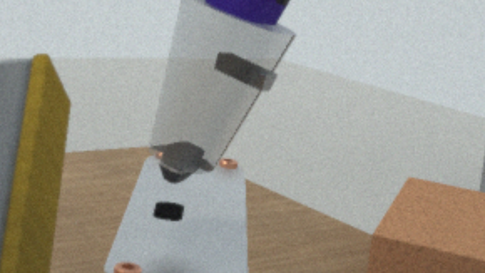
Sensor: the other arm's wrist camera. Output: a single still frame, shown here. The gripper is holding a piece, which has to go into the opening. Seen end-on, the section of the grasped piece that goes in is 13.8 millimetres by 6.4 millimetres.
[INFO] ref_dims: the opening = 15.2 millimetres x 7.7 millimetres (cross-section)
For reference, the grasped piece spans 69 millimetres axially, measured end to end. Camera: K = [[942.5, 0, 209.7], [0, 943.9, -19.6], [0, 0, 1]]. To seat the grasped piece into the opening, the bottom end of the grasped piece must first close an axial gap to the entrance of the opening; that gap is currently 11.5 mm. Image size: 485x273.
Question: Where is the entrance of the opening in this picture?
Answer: [168, 211]
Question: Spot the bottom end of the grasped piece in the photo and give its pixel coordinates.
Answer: [173, 179]
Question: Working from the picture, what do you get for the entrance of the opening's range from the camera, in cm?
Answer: 25.7 cm
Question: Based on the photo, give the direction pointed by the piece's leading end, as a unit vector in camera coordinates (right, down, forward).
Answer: [-0.37, 0.93, 0.07]
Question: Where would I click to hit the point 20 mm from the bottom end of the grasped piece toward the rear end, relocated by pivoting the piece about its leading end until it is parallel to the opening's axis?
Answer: [183, 102]
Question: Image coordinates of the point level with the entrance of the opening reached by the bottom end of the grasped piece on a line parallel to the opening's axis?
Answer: [167, 223]
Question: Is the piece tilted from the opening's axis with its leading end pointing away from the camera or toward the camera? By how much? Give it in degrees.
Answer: 0°
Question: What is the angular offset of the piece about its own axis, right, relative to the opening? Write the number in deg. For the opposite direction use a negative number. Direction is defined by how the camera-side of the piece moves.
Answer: -22
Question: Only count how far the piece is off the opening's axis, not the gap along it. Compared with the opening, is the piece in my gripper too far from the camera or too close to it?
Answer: It's too close to the camera.
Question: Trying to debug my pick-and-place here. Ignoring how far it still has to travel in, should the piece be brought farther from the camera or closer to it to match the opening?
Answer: Farther
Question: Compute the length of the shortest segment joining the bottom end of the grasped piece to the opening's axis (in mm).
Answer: 10
